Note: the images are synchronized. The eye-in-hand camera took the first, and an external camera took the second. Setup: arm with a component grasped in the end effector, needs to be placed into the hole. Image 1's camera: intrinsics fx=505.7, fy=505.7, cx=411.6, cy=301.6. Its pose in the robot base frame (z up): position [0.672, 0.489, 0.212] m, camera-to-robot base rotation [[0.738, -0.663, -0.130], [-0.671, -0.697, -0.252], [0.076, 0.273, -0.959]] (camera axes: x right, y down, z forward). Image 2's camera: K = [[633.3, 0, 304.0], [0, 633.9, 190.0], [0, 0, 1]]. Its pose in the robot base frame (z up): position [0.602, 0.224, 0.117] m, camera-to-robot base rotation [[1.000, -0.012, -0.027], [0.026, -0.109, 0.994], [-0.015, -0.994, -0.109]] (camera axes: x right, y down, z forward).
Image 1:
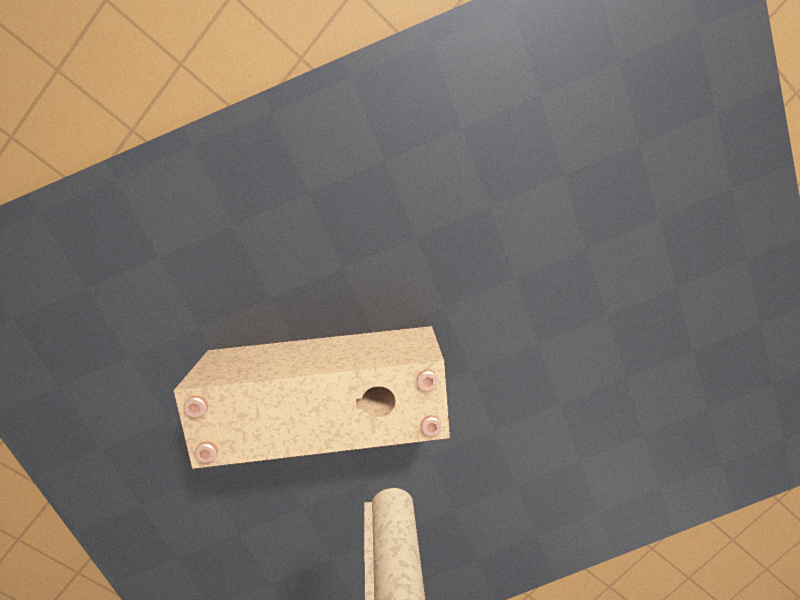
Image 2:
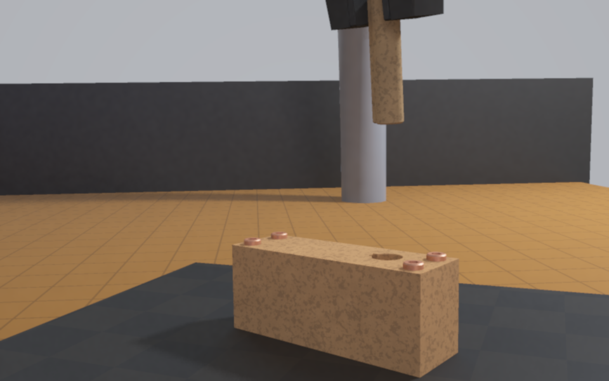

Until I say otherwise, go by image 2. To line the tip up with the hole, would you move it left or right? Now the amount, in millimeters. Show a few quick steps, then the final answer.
Tip at [389, 123], hole at [386, 256]
Gap along the axis ≈ 45.0 mm
Pushed straight in, it lands at [389, 258]
Its miss has a component of 2.9 px right
Scale that way ≈ 2.99 px/mm
Offset = 2.9 / 2.99 = 1.0 mm
=> Left, 1.0 mm
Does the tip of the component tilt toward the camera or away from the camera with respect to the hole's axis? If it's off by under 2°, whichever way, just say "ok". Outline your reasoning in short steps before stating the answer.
If it were straight, the component would be seen about 90° from end-on
It's seen about 85° from end-on
Its rear end leans 90 - 85 = 5° toward the camera, so its tip points away from the camera
=> Away
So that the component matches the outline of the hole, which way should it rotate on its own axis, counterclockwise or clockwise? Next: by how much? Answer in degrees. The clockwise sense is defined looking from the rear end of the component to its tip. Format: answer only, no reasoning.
Counterclockwise, 4°
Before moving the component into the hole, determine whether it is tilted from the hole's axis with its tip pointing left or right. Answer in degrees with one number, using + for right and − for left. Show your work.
Tip at [389, 123]
30 mm back along its center line: [386, 29]
If it were straight, that would be at [389, 29]
The difference has a component of 3.7 px left
At about 3.15 px/mm, that's 3.7 / 3.15 = 1.2 mm
Its rear end leans asin(1.2 / 30) = 2° that way, so its tip points right
=> 2
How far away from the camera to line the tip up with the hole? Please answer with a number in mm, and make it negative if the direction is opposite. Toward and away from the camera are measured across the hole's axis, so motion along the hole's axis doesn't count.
2.9
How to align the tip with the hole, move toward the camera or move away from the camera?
Away
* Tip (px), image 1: [392, 503]
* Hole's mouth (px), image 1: [378, 402]
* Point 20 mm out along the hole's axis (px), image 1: [379, 436]
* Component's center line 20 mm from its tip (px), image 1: [398, 581]
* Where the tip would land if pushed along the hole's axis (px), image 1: [386, 407]
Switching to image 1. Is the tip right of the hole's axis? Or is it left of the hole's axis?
Right
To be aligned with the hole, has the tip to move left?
Yes
